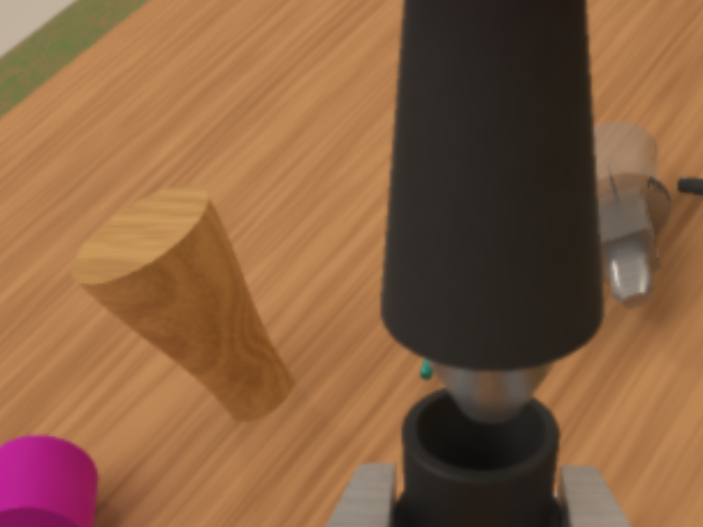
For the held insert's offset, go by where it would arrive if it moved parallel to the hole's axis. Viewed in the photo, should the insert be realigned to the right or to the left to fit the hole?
Left
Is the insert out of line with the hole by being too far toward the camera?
Yes
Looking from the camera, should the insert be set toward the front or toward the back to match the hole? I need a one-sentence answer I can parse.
It should be set toward the back.
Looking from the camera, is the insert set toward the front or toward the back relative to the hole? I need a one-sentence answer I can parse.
It is set toward the front.
